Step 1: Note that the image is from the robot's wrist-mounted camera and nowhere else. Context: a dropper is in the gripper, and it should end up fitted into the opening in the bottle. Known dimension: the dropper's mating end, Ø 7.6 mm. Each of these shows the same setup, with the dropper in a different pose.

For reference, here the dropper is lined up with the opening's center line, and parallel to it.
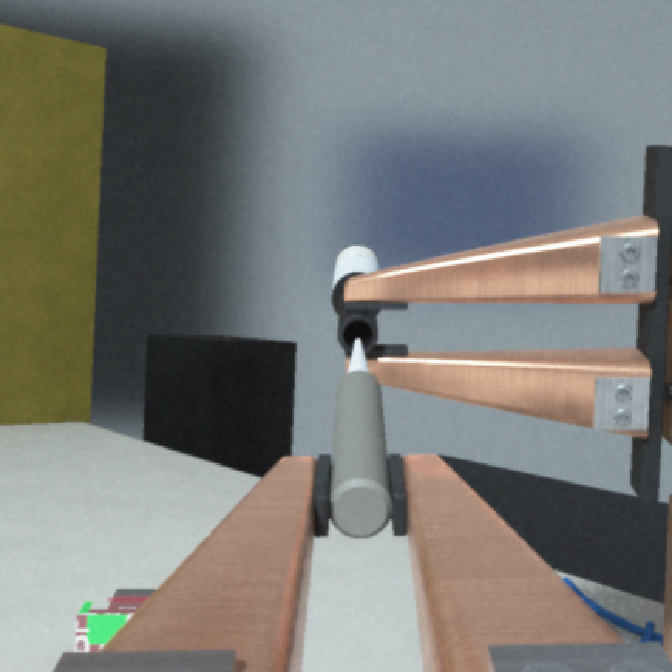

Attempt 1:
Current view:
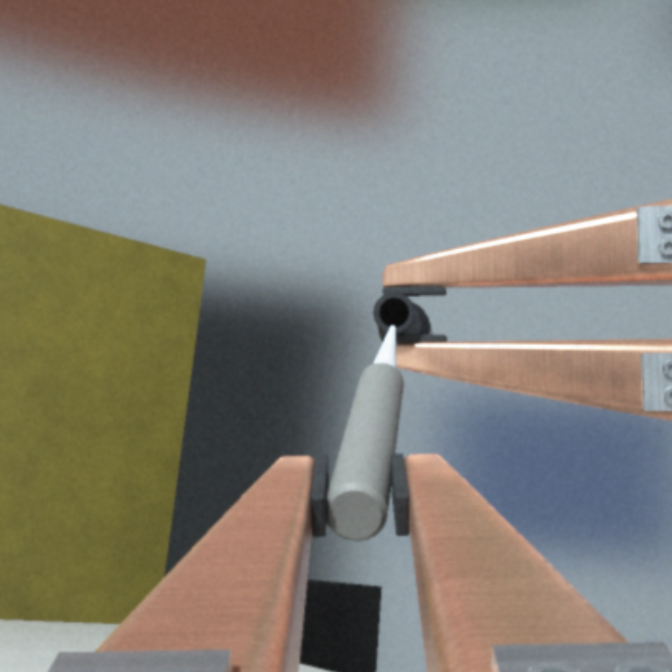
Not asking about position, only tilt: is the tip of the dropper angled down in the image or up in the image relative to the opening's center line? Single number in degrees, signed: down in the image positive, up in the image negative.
-19
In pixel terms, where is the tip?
[392, 328]
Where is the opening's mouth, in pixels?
[394, 312]

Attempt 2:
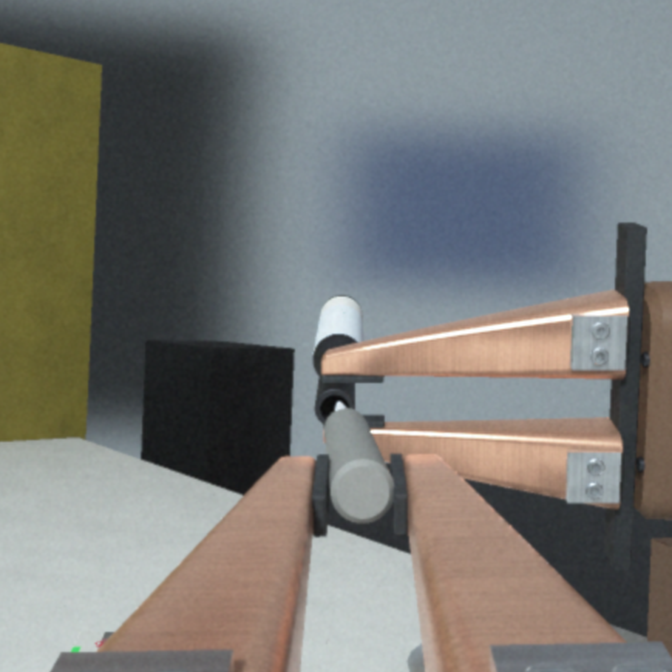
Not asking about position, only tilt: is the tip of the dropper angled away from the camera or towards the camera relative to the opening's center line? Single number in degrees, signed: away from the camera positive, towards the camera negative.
11
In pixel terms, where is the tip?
[339, 404]
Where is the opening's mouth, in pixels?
[334, 409]

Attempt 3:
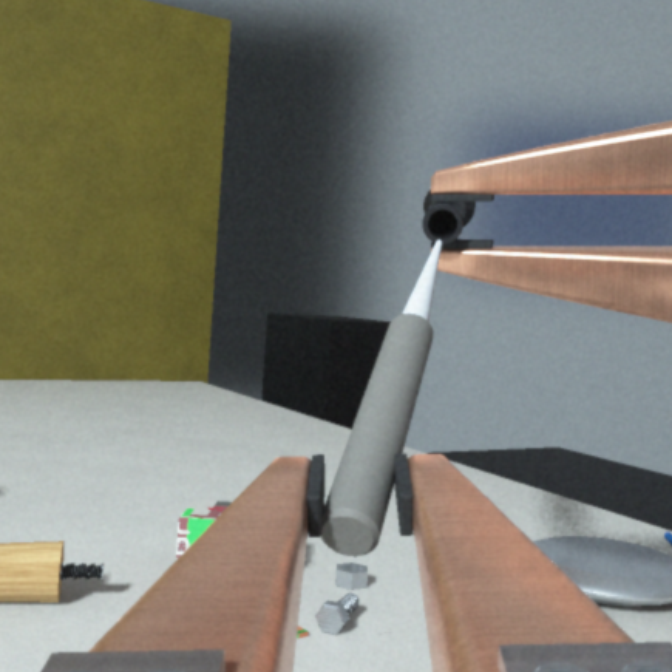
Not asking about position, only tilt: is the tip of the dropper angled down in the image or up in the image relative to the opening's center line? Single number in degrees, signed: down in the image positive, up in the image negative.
-16
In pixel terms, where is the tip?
[439, 242]
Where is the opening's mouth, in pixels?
[442, 224]

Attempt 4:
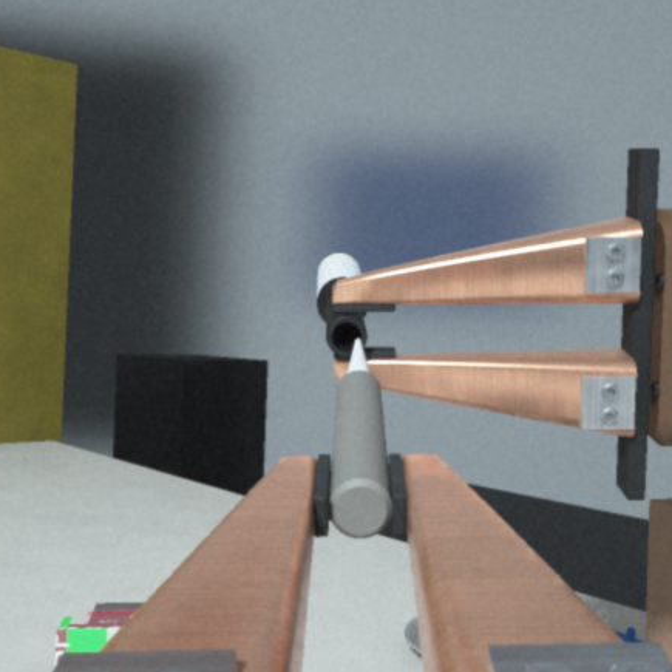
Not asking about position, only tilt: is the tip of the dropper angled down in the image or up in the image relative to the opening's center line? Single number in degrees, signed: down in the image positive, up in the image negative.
-1
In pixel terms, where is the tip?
[358, 341]
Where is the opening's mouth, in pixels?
[346, 336]

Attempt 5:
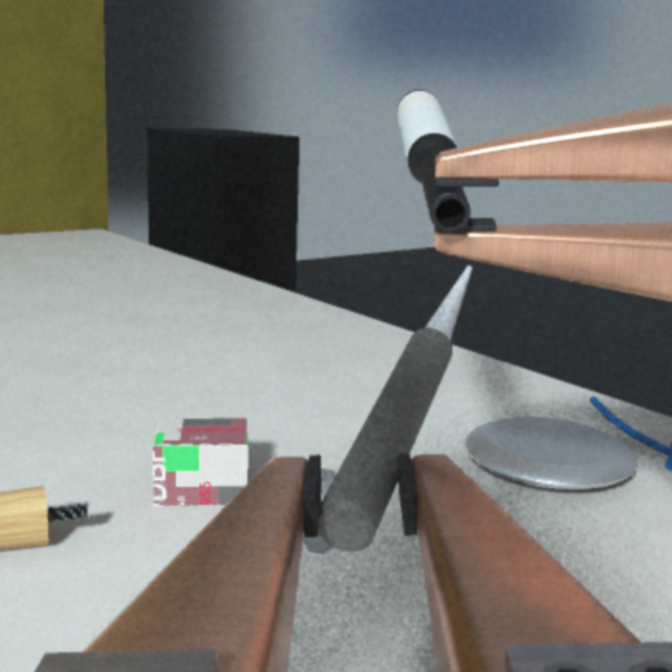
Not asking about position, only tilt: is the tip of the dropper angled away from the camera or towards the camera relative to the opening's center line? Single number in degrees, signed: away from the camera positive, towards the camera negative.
6
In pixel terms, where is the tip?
[469, 268]
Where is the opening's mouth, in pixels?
[450, 213]

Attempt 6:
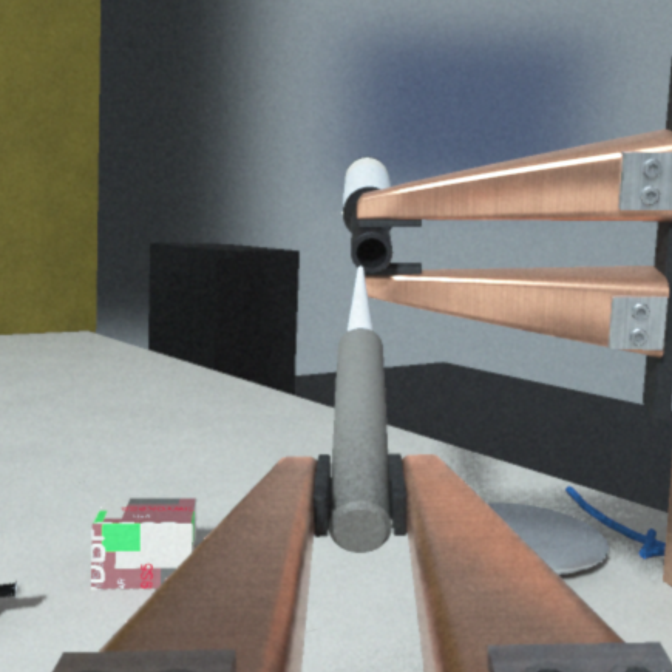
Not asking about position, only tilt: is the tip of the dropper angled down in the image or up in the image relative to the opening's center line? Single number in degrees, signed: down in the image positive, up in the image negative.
-6
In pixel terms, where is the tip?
[360, 269]
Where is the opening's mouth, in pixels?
[371, 253]

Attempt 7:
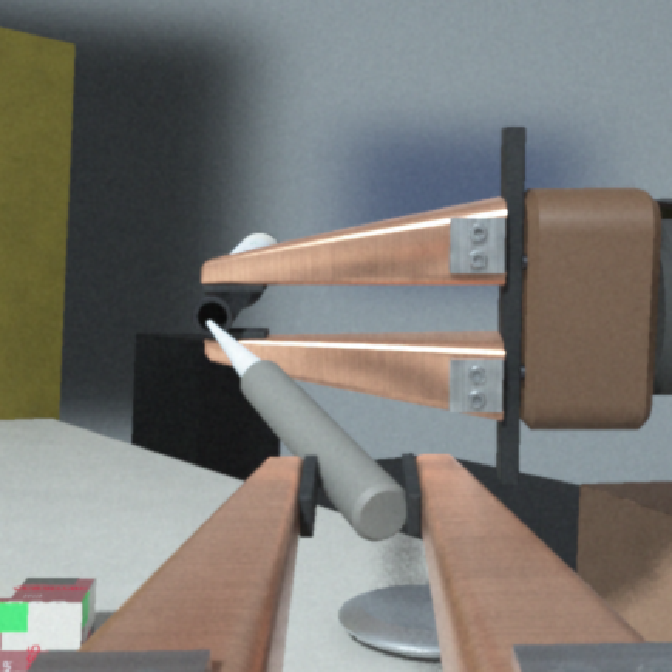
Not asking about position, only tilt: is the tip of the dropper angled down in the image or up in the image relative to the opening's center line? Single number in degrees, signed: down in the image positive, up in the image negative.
-4
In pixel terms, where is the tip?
[209, 323]
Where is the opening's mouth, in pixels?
[212, 316]
